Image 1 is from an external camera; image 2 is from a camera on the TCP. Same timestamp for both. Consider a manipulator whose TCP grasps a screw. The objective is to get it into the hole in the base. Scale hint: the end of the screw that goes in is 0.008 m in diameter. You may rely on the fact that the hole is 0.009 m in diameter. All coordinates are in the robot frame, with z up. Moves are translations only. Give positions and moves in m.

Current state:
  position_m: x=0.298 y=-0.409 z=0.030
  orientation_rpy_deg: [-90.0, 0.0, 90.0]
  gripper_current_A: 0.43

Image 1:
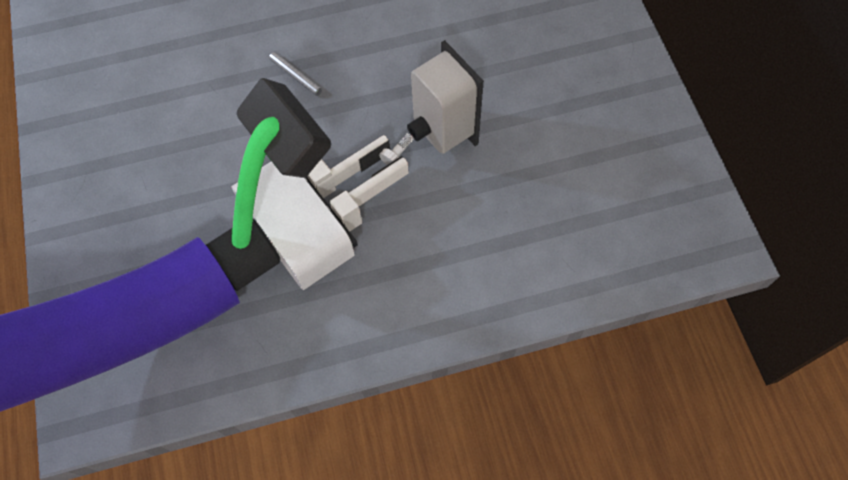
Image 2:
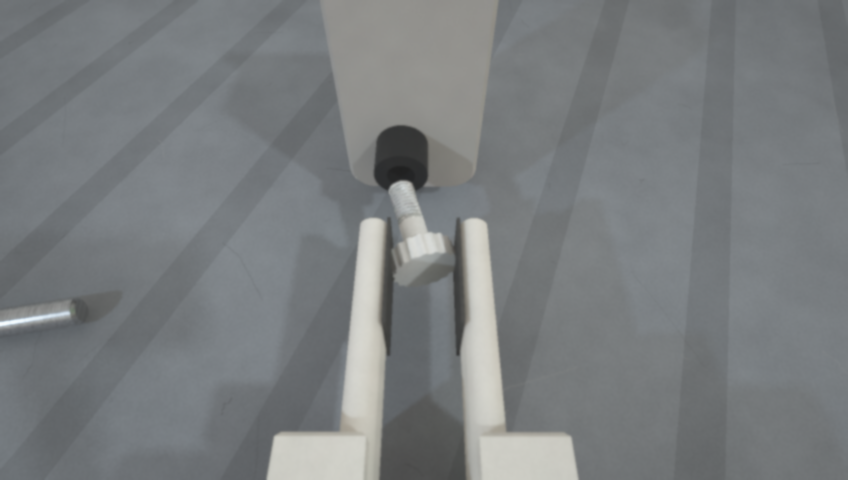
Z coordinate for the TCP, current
0.030
